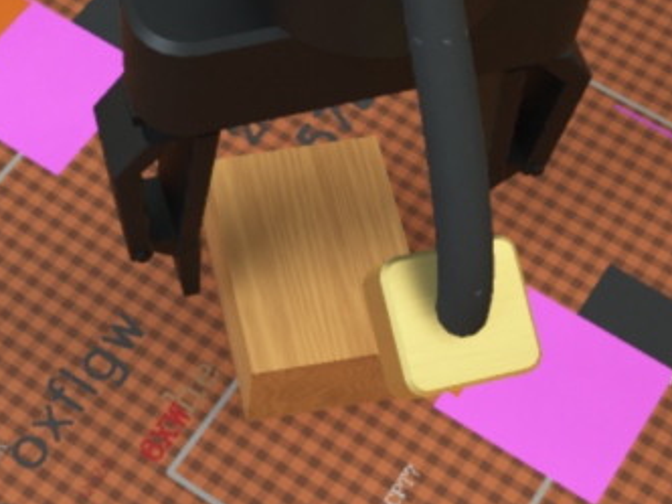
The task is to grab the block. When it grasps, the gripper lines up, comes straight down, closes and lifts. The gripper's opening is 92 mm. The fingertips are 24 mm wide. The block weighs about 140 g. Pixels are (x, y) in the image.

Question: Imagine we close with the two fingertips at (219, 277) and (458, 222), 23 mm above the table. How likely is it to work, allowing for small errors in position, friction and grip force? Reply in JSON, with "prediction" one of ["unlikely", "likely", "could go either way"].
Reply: {"prediction": "could go either way"}
